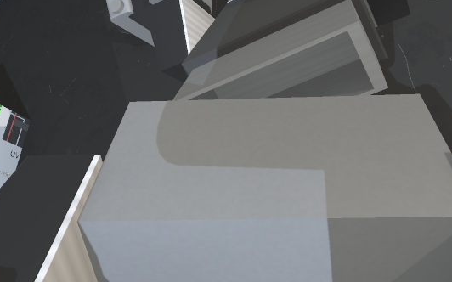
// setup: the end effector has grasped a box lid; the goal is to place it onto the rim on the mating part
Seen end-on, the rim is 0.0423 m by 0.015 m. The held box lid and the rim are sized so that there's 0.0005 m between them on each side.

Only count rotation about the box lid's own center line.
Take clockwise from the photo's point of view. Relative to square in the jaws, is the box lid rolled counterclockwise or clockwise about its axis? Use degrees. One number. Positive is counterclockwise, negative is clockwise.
0
